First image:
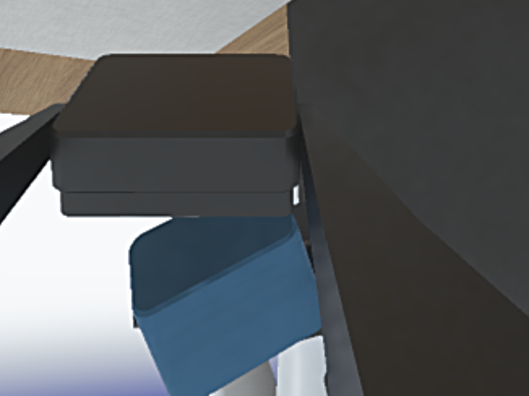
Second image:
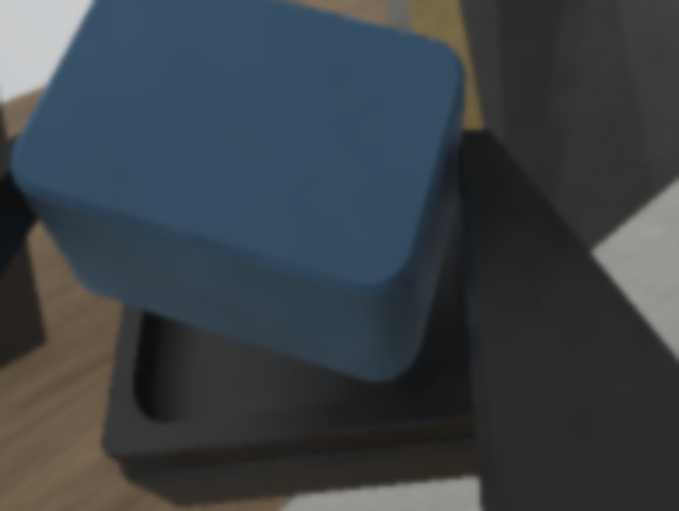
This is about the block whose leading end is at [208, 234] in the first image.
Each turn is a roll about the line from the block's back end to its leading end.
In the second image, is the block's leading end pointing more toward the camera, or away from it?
away
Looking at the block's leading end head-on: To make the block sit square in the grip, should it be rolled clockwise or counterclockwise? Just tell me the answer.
clockwise
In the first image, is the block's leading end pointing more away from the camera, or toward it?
toward
